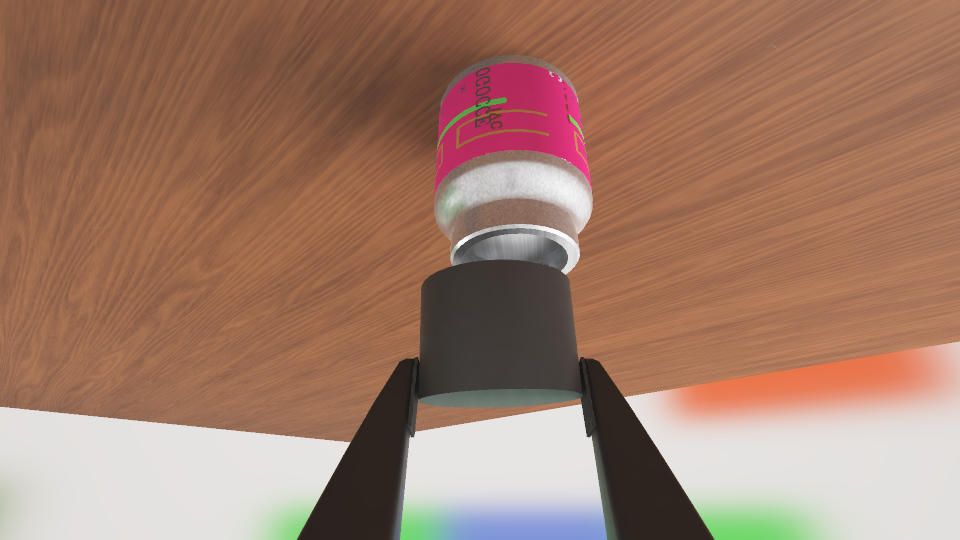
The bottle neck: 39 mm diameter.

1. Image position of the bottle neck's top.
x=514, y=262
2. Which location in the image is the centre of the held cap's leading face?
x=495, y=288
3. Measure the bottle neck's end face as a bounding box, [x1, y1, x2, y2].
[453, 228, 577, 289]
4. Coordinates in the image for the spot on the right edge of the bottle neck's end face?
x=576, y=260
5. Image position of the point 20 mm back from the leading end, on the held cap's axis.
x=498, y=358
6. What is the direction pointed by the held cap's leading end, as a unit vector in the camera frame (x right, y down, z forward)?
[-0.03, -0.92, 0.38]
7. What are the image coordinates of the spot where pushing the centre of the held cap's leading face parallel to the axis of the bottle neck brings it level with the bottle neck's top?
x=494, y=258
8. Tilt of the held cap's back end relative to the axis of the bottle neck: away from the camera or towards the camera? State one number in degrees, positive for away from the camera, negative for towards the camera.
6
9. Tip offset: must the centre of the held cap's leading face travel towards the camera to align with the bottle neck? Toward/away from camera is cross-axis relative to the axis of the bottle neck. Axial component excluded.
no
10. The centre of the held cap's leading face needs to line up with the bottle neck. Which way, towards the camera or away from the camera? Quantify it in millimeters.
2 mm away
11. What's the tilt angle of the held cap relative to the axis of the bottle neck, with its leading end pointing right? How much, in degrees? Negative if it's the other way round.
-1
